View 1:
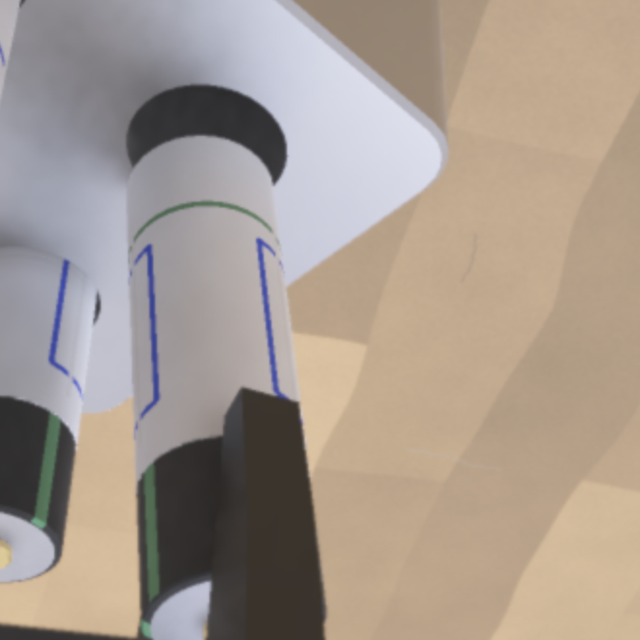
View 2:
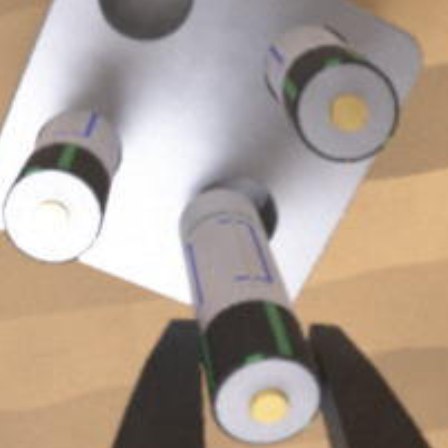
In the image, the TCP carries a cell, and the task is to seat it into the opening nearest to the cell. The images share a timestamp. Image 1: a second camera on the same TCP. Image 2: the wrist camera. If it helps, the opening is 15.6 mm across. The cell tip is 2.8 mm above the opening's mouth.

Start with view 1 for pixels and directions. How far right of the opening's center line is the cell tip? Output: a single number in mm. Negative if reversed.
0

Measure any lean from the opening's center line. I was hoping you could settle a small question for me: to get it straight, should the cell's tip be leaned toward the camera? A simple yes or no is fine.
Yes

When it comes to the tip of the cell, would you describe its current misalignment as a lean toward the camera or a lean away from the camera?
Away

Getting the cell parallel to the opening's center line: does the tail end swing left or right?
Left

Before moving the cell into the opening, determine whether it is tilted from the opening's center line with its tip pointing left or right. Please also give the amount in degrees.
Left, 6.1 degrees

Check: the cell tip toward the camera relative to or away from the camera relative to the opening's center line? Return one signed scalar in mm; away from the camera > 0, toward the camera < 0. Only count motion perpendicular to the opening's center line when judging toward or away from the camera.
3

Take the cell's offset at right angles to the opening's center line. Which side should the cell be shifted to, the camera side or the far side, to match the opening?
The camera side, 3 mm.

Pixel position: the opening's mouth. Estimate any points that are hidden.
x=207, y=150

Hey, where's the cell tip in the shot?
x=200, y=193

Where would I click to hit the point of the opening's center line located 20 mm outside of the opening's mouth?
x=194, y=304

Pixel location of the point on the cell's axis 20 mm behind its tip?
x=212, y=342

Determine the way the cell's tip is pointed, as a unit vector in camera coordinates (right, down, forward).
[-0.12, -0.81, 0.58]

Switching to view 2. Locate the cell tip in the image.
x=218, y=226

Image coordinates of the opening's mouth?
x=234, y=219

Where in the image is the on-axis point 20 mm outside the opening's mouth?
x=242, y=263

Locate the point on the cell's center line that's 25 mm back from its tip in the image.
x=239, y=299

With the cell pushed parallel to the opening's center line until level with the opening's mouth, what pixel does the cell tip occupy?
x=217, y=220

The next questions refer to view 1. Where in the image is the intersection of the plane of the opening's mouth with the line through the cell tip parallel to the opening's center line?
x=201, y=173

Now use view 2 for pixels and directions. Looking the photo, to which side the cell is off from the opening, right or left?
Left
